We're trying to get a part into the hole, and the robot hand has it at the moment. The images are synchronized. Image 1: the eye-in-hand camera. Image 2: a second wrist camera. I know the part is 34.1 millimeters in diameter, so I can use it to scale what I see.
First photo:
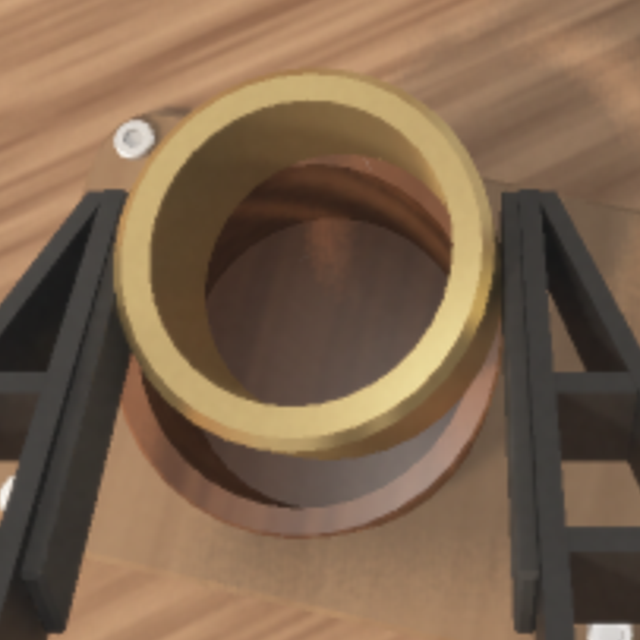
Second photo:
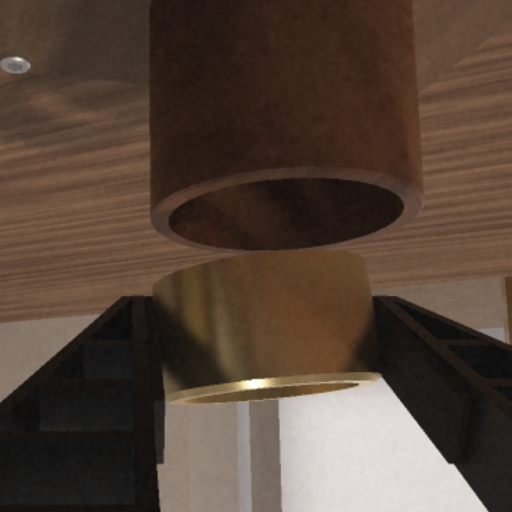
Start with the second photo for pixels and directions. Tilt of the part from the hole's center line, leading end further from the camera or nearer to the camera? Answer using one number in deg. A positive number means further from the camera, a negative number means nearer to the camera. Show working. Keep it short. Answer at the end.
If it were straight, the part would be seen about 77° from end-on
It's seen about 78° from end-on
Its tail end leans 78 - 77 = 1° further from the camera, so its leading end points nearer to the camera
=> -1
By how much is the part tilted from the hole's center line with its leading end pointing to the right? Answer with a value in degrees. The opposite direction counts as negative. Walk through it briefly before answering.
Leading end at (257, 279)
10 mm back along its center line: (264, 340)
If it were straight, that would be at (258, 340)
The difference has a component of 5.4 px to the right
At about 6.39 px/mm, that's 5.4 / 6.39 = 0.8 mm
Its tail end leans asin(0.8 / 10) = 5° that way, so its leading end points to the left
=> -5
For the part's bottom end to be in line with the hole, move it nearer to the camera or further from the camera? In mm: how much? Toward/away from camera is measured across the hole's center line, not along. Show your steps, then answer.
Leading end at (257, 279), hole at (282, 219)
Gap along the axis ≈ 8.9 mm
Pushed straight in, it lands at (255, 225)
Its miss has a component of 4.7 px further from the camera
Scale that way ≈ 1.88 px/mm
Offset = 4.7 / 1.88 = 2.5 mm
=> Nearer, 2.5 mm
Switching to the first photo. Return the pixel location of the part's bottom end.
(336, 283)
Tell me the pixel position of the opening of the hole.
(307, 328)
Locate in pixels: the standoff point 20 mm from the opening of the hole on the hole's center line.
(284, 298)
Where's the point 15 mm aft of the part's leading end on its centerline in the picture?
(307, 254)
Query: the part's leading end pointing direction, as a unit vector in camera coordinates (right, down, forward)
[0.09, 0.35, 0.93]
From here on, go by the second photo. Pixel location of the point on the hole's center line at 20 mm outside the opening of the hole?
(286, 344)
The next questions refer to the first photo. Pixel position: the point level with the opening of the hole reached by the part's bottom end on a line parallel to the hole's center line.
(343, 297)
